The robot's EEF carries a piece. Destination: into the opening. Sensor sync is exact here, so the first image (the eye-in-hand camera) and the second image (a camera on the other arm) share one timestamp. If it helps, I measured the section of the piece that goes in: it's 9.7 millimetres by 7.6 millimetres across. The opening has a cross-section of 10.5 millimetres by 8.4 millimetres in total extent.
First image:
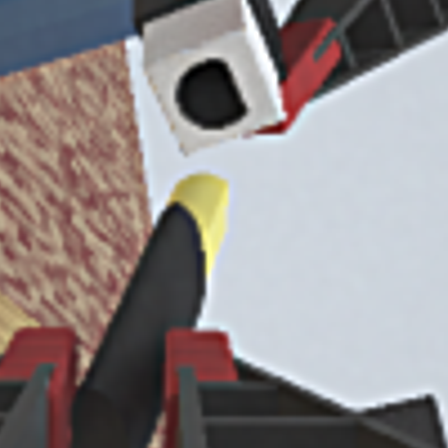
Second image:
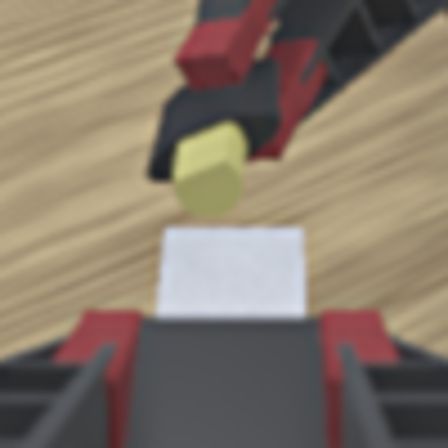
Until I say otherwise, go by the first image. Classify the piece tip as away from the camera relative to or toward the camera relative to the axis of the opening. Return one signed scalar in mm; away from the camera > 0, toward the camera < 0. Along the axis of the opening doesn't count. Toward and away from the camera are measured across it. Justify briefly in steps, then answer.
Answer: The first image: leading end at (207, 201), opening at (214, 94)
The second image: leading end at (208, 186), opening at (235, 276)
Let g be the gap along the axis, d the offset away from the first image's camera, and s the offset to the right in the first image
s ≈ -1.8 mm
In the first image it looks 13.9 mm out along the axis: 0.44 g + 0.9 d + 0.01 s = 13.9
In the second image it looks 12.0 mm out along the axis: 0.69 g - 0.26 d + 0.68 s = 12.0
Solving: g = 21.1 mm, d = 5.1 mm
=> 5.1

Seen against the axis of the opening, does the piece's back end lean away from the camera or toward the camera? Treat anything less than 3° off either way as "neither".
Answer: Away

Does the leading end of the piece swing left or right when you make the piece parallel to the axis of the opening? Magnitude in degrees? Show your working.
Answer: Leading end at (207, 201)
30 mm back along its center line: (142, 356)
If it were straight, that would be at (215, 339)
The difference has a component of 75.0 px left
At about 8.87 px/mm, that's 75.0 / 8.87 = 8.5 mm
Its back end leans asin(8.5 / 30) = 16° that way, so its leading end points right
=> Left, 16°

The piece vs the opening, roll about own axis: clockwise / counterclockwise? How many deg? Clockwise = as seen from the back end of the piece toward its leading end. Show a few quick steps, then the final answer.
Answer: Across its leading end, its midline runs from (181, 196) to (234, 205)
Matched to the opening, that would run from (183, 205) to (232, 196)
So it's rolled about 24° clockwise
=> Clockwise, 24°
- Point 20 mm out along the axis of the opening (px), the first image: (219, 162)
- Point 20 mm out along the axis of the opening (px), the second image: (238, 173)
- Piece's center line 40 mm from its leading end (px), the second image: (219, 97)
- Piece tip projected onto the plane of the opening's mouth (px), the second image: (201, 296)
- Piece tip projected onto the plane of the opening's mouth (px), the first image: (203, 126)
